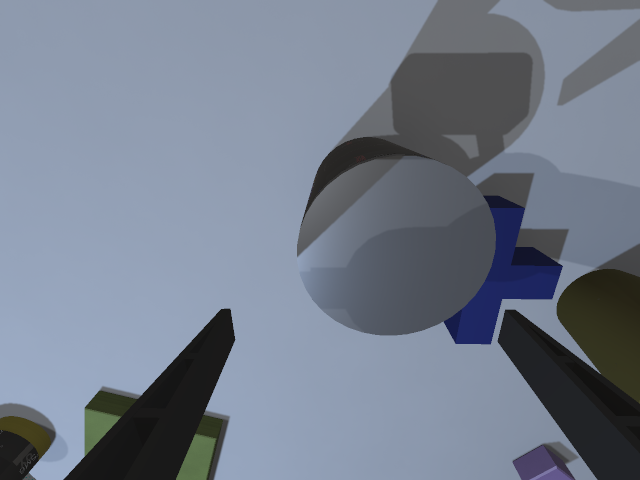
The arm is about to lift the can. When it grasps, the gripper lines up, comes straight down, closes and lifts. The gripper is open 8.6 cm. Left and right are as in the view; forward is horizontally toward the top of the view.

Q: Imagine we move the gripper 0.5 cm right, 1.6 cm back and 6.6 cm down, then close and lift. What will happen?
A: It slips out as the fingers close.

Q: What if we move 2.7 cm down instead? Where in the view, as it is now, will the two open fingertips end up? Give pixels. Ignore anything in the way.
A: [253, 282] and [465, 282]

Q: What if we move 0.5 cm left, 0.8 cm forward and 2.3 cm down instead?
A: [236, 271] and [461, 270]

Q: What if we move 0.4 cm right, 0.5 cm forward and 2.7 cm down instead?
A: [261, 273] and [478, 272]

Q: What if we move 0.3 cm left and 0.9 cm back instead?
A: [226, 346] and [485, 348]

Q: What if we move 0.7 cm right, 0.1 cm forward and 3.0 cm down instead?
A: [271, 277] and [481, 276]

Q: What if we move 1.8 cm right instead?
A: [288, 325] and [561, 327]
